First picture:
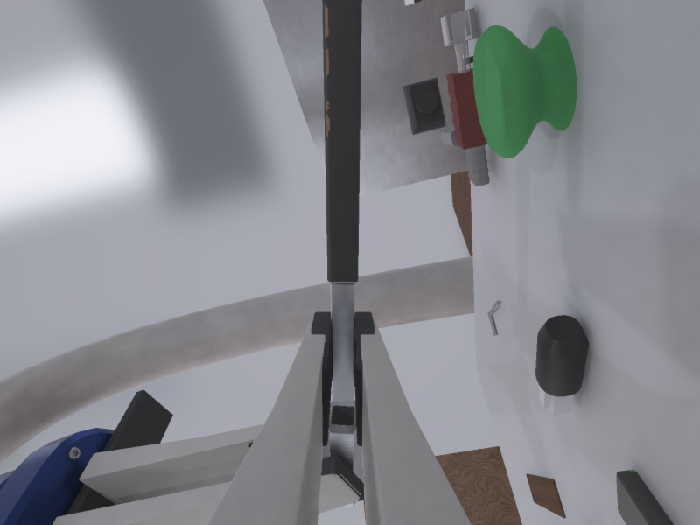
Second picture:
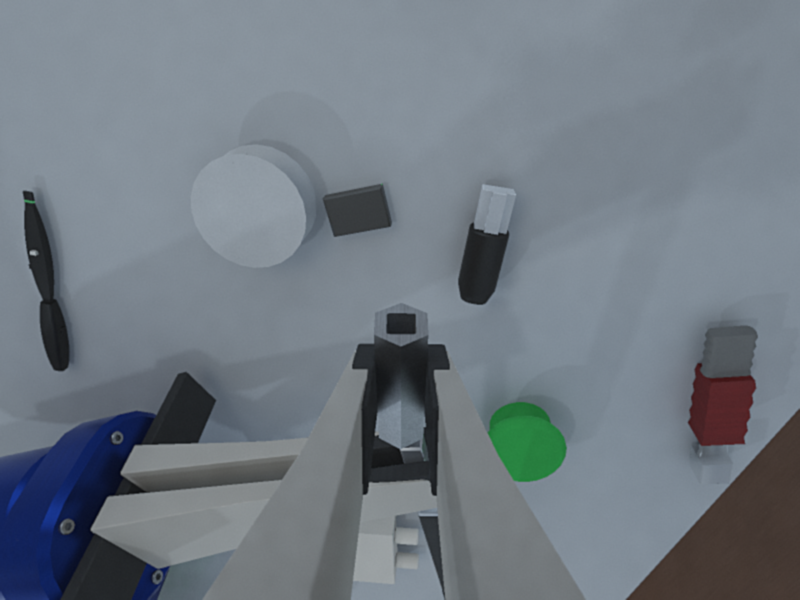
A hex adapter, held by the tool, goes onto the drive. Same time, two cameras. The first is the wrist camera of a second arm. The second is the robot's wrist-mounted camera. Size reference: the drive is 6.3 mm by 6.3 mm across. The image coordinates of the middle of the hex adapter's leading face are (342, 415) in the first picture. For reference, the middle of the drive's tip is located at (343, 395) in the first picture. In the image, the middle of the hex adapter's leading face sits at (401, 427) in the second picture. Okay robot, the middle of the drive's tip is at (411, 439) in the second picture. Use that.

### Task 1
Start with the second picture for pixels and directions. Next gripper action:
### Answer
Swing the hex adapter's tail end 9 deg left and 3 deg away from the camera, pivoting on its leading end. Turn it 4 deg clockwise, as seen from its tail end. Move the hex adapter 2 mm right and 1 mm toward the camera. Then push it straight on.
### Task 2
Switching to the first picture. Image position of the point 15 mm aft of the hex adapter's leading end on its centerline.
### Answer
(343, 445)
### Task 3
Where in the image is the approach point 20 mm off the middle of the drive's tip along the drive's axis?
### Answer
(343, 444)
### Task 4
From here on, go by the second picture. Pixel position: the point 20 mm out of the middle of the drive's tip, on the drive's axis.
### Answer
(399, 396)
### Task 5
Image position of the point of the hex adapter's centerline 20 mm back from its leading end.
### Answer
(401, 382)
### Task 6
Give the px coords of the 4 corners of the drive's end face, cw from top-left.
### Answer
(402, 431), (421, 431), (419, 447), (401, 447)
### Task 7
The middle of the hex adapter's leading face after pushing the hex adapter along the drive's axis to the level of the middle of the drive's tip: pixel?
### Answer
(404, 439)
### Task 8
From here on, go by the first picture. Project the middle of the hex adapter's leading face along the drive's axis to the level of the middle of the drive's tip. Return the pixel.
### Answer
(342, 399)
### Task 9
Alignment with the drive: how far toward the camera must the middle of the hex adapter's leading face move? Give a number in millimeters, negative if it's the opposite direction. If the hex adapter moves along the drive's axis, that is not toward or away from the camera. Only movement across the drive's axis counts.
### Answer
-2
